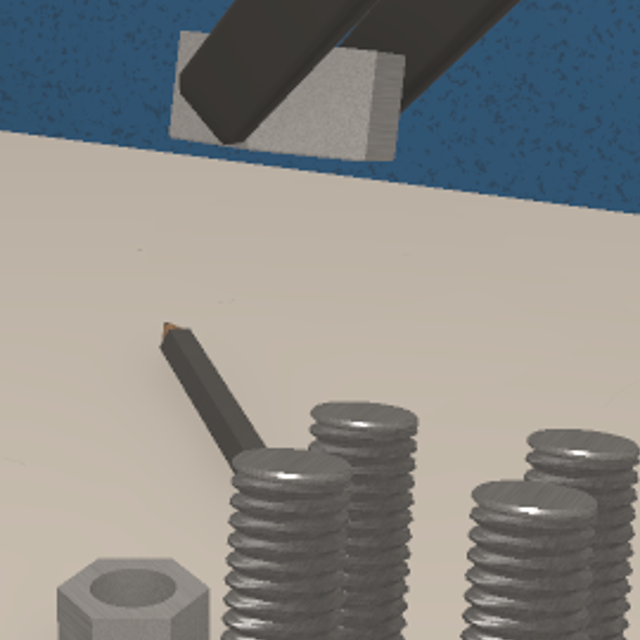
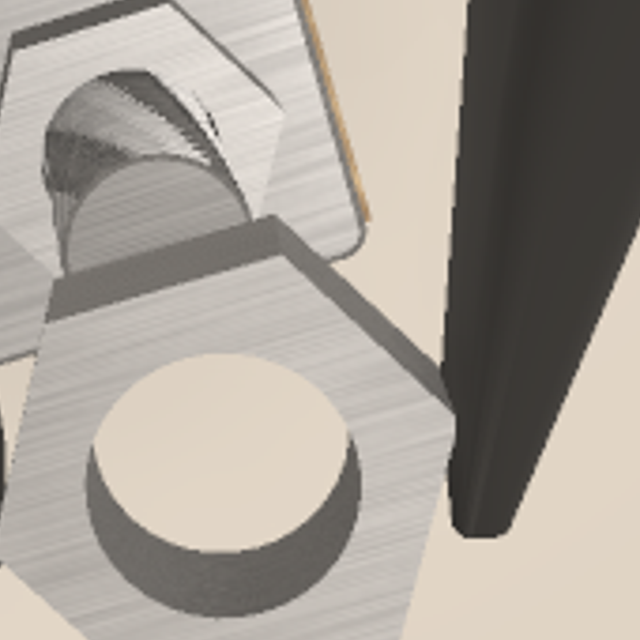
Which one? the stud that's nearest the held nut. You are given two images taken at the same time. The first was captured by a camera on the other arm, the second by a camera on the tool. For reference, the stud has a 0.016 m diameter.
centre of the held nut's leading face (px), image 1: (282, 149)
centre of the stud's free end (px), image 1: (292, 461)
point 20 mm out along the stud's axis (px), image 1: (302, 306)
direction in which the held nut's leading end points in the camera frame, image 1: [-0.11, 0.99, 0.01]
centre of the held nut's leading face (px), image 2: (220, 429)
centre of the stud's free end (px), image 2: (160, 251)
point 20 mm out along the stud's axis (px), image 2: (178, 309)
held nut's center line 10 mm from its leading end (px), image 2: (222, 471)
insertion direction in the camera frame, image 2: [-0.02, -0.25, 0.97]
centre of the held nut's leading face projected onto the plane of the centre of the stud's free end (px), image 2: (177, 295)
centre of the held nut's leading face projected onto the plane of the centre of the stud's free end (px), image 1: (263, 457)

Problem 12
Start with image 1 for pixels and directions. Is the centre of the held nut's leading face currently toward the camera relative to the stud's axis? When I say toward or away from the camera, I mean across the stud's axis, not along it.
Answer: no

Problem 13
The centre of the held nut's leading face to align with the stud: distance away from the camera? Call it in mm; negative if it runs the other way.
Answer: -1

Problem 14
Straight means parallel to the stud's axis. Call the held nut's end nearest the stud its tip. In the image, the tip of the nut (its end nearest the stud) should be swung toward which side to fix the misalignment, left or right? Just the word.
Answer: right

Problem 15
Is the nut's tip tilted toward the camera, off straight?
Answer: Yes.

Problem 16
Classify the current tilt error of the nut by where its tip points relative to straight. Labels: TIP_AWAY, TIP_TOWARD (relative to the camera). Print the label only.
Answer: TIP_TOWARD

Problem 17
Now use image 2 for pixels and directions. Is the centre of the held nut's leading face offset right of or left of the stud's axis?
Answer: right
